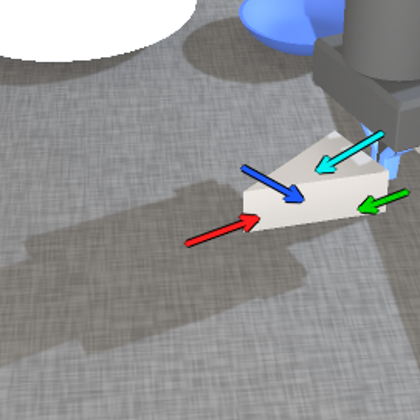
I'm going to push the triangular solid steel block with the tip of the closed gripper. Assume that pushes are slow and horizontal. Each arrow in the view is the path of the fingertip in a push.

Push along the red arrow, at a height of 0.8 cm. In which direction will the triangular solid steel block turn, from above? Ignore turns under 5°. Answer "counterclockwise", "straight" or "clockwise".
straight
